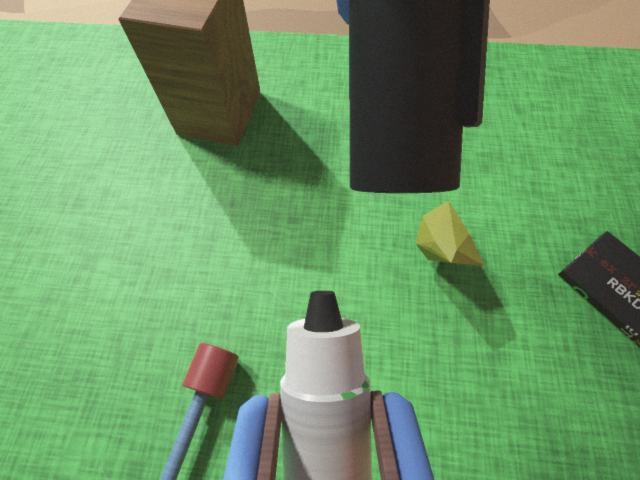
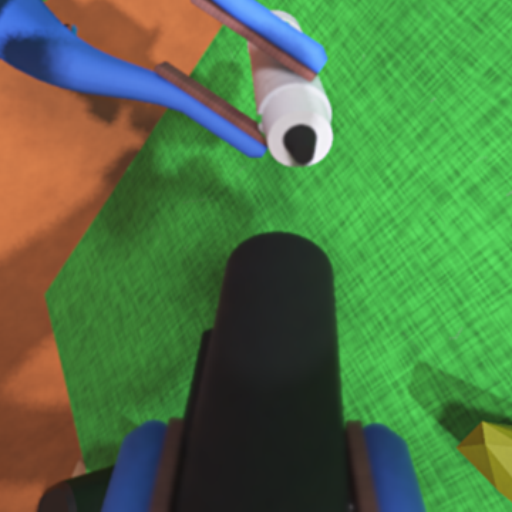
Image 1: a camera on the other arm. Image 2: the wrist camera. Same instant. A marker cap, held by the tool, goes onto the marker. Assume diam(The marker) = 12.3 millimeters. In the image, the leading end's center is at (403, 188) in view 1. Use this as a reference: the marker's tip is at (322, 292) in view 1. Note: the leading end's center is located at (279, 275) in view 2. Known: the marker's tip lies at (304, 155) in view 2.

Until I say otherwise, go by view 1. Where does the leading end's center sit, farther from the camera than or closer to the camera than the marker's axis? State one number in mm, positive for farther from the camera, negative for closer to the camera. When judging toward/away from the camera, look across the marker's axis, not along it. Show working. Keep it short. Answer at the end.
View 1: leading end at (403, 188), marker at (322, 292)
View 2: leading end at (279, 275), marker at (304, 155)
Let g be the gap along the axis, d the offset away from view 1's camera, and s the offset to the right in view 1
s ≈ 12.5 mm
In view 1 it looks 15.5 mm out along the axis: 0.98 g + 0.2 d - 0.02 s = 15.5
In view 2 it looks -8.0 mm across the axis (right is positive): 0.63 d - 0.78 s = -8.0
Solving: g = 15.5 mm, d = 2.8 mm
=> 2.8
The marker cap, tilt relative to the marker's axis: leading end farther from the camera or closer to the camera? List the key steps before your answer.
Leading end at (403, 188)
20 mm back along its center line: (406, 48)
If it were straight, that would be at (400, 55)
The difference has a component of 8.3 px closer to the camera
At about 2.88 px/mm, that's 8.3 / 2.88 = 2.9 mm
Its back end leans asin(2.9 / 20) = 8° that way, so its leading end points farther from the camera
=> Farther
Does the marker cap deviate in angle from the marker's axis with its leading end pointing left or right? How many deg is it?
1 degree left
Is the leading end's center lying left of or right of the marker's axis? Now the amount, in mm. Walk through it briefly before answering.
Leading end at (403, 188), marker at (322, 292)
Gap along the axis ≈ 15.5 mm
Pushed straight on, it lands at (404, 288)
Its miss has a component of 82.3 px right
Scale that way ≈ 6.56 px/mm
Offset = 82.3 / 6.56 = 12.5 mm
=> 12.5 mm right
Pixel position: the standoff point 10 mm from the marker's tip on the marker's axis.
(320, 226)
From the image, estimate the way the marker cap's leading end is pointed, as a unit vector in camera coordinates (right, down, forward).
[0.02, 0.98, 0.20]
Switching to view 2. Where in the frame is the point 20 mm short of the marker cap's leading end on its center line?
(272, 382)
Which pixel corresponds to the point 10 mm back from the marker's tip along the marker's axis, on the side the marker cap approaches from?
(312, 188)
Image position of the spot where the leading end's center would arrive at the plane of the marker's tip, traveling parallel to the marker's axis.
(271, 214)
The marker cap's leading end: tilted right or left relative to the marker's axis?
Right
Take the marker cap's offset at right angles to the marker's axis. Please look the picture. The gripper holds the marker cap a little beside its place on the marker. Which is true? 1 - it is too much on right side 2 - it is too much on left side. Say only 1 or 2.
2
